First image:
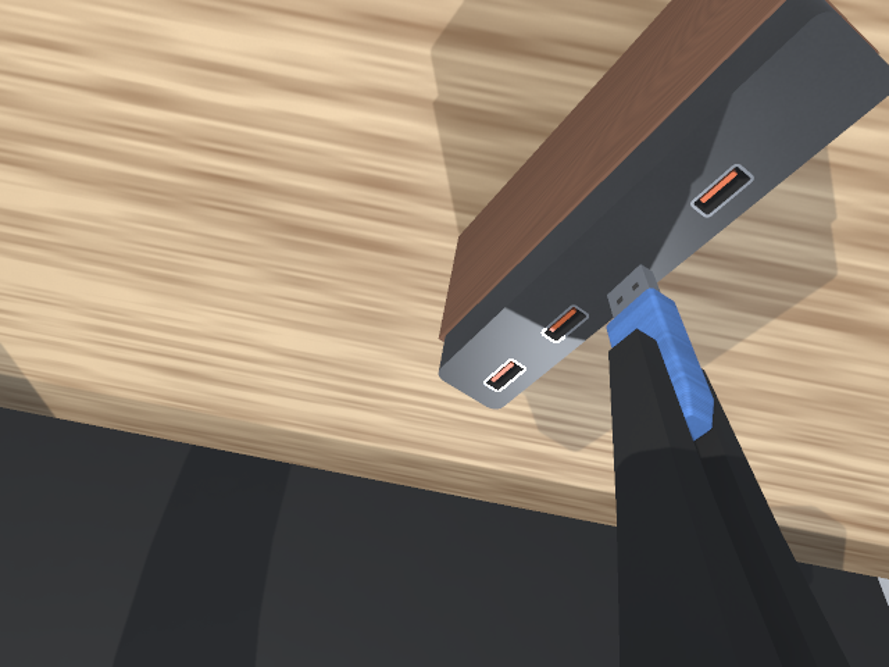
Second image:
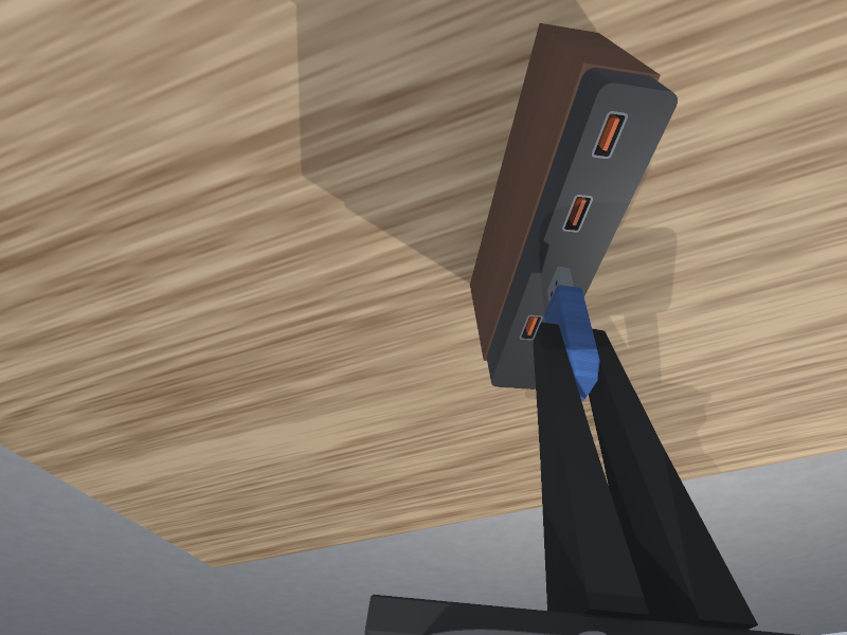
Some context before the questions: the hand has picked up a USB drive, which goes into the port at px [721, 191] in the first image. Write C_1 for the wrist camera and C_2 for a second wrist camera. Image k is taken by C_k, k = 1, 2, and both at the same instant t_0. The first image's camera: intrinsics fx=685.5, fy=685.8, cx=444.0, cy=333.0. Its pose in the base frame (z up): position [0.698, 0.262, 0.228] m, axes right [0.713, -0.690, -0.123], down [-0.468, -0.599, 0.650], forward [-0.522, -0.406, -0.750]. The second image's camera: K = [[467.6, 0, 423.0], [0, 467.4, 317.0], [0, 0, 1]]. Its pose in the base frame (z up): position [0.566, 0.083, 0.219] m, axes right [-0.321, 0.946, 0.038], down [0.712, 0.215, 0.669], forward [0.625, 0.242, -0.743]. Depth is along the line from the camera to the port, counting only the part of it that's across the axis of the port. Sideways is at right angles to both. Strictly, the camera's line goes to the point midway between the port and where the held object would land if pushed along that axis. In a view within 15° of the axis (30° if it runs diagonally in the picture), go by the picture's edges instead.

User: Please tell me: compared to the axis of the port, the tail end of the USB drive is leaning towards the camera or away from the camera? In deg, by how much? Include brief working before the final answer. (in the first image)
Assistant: If it were straight, the USB drive would be seen about 37° from end-on
It's seen about 40° from end-on
Its tail end leans 40 - 37 = 3° away from the camera, so its leading end points towards the camera
=> 3 degrees away
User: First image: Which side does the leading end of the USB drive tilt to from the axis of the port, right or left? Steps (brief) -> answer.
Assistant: Leading end at [629, 283]
10 mm back along its center line: [637, 308]
If it were straight, that would be at [632, 308]
The difference has a component of 4.7 px right
At about 4.3 px/mm, that's 4.7 / 4.3 = 1.1 mm
Its tail end leans asin(1.1 / 10) = 6° that way, so its leading end points left
=> Left
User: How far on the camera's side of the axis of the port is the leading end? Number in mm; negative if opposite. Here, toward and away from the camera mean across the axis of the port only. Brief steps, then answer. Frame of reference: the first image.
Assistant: The first image: leading end at [629, 283], port at [721, 191]
The second image: leading end at [558, 279], port at [530, 327]
Let g be the gap along the axis, d the offset away from the first image's camera, and s the offset to the right in the first image
s ≈ -25.2 mm
In the first image it looks 13.2 mm out along the axis: 0.53 g + 0.84 d + 0.12 s = 13.2
In the second image it looks -14.3 mm out along the axis: 0.71 g - 0.61 d + 0.34 s = -14.3
Solving: g = 5.5 mm, d = 15.8 mm
=> -15.8
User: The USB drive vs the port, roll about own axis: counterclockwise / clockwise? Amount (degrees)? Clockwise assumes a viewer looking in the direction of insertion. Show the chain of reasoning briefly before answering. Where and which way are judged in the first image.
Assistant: Across its leading end, its midline runs from [612, 298] to [646, 267]
Matched to the port, that would run from [612, 298] to [647, 267]
So it's rolled about 1° counterclockwise
=> 1 degree counterclockwise
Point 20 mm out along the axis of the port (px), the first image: [738, 238]
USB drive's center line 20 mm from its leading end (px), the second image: [565, 317]
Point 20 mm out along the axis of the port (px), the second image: [541, 363]
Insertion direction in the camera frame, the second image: [-0.04, -0.67, 0.74]
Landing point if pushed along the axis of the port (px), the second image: [554, 270]
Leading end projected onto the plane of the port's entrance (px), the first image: [627, 270]
